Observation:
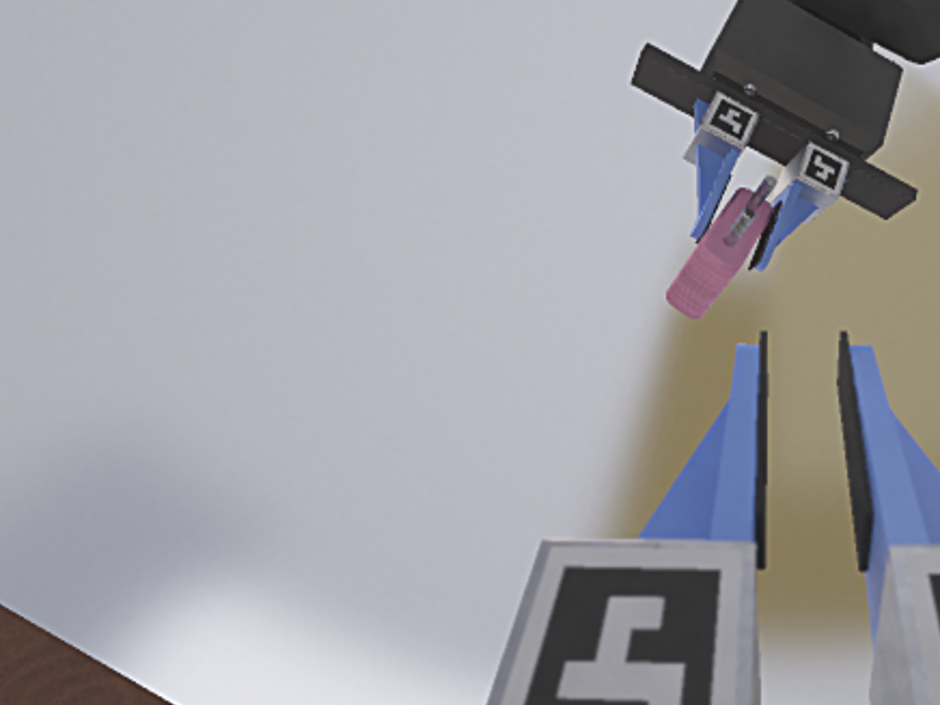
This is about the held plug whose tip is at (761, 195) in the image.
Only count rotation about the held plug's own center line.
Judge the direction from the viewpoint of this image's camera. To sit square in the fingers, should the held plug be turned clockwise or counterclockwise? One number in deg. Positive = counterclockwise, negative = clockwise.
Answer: 11
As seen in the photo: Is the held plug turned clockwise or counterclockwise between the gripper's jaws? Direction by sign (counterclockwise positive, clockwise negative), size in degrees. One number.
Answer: -11
